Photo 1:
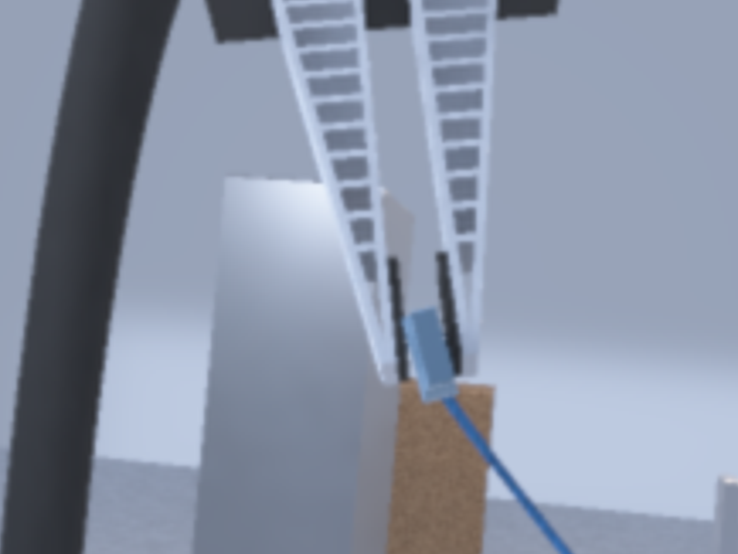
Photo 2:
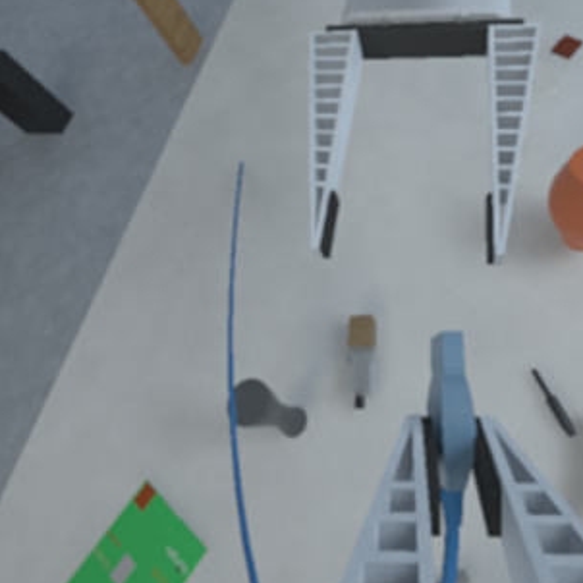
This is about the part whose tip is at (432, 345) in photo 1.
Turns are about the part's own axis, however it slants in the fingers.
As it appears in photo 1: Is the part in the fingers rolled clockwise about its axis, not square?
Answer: no
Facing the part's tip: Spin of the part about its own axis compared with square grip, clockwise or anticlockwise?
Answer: anticlockwise
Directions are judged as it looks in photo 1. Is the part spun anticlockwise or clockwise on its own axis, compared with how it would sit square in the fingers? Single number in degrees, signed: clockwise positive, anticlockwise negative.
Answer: -9
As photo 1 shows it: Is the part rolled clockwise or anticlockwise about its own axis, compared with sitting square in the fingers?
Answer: anticlockwise
